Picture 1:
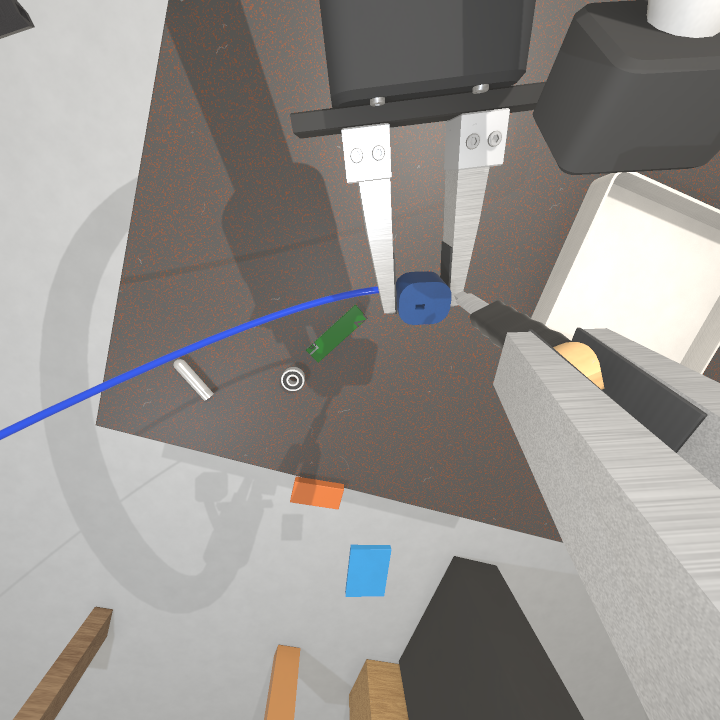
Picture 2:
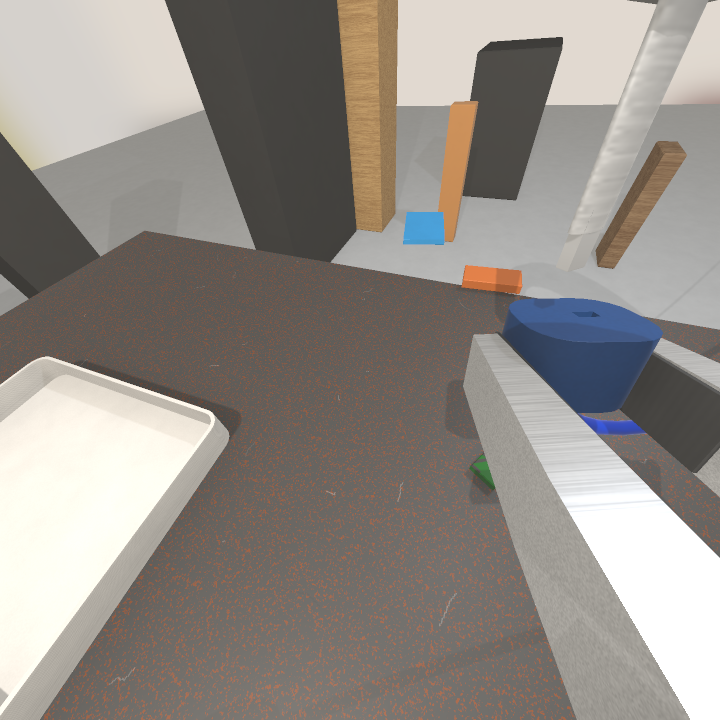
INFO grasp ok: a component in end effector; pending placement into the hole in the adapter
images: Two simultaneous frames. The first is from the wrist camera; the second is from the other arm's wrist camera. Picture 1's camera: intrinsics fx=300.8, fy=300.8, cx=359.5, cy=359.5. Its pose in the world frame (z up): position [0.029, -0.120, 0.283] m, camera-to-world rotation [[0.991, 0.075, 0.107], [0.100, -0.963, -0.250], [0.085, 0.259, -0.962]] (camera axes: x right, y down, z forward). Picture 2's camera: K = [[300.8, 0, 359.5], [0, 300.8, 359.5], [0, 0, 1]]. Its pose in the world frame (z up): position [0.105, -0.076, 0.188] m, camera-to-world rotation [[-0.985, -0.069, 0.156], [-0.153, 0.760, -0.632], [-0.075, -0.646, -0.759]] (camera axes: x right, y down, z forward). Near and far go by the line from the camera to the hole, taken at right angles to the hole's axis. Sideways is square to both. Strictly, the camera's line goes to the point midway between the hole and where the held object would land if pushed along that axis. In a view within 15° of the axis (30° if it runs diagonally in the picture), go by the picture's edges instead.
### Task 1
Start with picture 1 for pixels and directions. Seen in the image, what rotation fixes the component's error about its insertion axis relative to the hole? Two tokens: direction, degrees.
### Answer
clockwise 26

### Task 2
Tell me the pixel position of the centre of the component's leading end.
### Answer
(459, 295)

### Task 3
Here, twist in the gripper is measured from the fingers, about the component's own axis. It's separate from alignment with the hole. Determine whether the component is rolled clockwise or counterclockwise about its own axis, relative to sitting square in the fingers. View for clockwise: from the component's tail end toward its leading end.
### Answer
Counterclockwise

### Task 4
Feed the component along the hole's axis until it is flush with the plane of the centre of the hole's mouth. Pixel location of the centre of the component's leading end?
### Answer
(450, 285)

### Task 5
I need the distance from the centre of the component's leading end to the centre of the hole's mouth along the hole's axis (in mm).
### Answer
12.2

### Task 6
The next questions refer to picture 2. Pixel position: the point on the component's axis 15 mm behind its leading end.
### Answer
(620, 149)

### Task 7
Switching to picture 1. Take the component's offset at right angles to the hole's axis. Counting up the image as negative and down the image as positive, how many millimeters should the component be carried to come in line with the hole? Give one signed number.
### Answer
+10.1 mm

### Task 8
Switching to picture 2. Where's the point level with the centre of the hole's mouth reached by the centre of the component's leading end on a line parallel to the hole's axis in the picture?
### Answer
(546, 337)

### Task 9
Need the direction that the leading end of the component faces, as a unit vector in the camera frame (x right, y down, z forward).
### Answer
[0.03, 0.77, 0.63]

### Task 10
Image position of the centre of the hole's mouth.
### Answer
(586, 314)

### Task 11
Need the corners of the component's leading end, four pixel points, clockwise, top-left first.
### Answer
(555, 267), (572, 263), (584, 267), (567, 272)

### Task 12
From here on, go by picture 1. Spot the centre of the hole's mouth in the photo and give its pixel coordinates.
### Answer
(420, 306)

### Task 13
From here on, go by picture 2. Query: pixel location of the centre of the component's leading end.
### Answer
(569, 267)

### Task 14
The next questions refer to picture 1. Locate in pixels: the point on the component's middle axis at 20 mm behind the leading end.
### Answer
(478, 308)

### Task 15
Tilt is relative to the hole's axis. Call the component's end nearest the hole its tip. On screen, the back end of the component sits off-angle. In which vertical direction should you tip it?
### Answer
Down

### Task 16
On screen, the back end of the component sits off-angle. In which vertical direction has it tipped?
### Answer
Up

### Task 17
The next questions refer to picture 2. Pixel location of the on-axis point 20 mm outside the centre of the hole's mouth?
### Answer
(630, 203)
